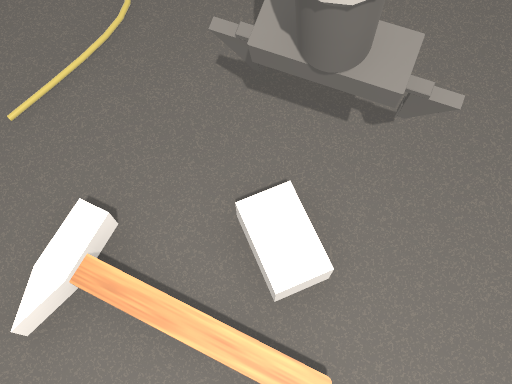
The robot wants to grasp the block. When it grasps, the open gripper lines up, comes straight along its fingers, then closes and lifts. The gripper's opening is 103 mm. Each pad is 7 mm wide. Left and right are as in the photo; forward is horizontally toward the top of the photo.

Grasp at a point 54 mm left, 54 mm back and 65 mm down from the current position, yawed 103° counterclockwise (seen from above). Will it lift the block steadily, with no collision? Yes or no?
No
